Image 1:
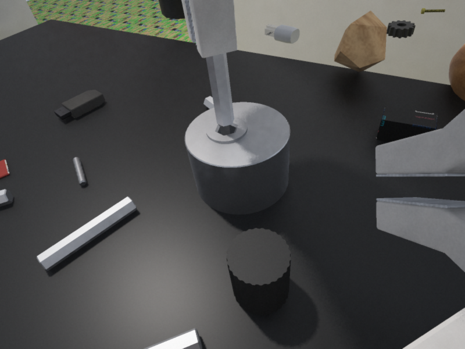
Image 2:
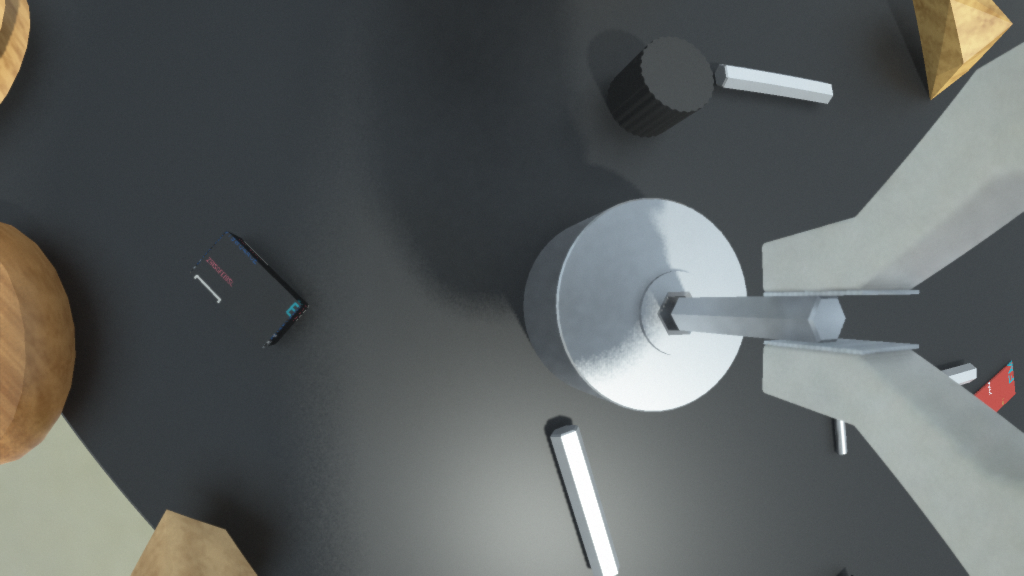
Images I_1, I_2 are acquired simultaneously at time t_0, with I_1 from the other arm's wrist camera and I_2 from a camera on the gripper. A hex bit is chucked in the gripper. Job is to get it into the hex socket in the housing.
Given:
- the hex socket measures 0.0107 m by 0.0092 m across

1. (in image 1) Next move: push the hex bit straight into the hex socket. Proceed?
Yes. It's lined up and straight, so guide it straight in.
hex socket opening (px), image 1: (226, 128)
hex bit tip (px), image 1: (225, 122)
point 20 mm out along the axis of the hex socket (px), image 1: (222, 96)
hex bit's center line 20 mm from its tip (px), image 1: (220, 88)
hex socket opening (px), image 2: (679, 313)
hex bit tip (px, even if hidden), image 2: (686, 313)
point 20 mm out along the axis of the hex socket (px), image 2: (718, 313)
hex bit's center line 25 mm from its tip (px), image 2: (739, 315)
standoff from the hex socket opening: 4.0 mm
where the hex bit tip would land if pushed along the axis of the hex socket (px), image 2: (679, 313)
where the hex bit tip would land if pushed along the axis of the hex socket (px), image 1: (226, 128)
